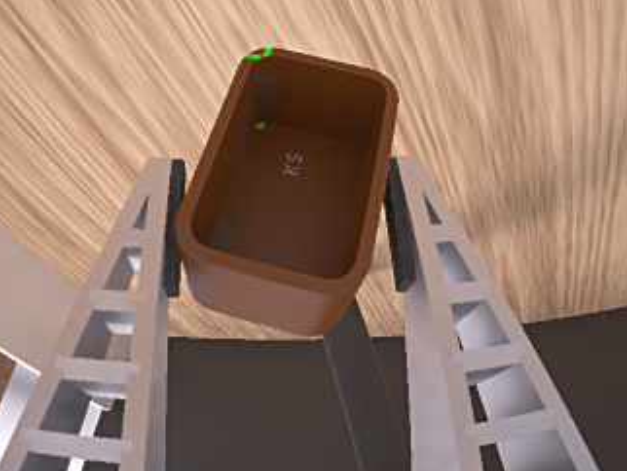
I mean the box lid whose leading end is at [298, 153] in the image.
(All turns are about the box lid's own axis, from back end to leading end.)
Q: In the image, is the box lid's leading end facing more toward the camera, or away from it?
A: toward

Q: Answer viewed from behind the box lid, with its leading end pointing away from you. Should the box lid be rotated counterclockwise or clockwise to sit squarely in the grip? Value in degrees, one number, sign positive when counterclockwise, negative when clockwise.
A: -17.1
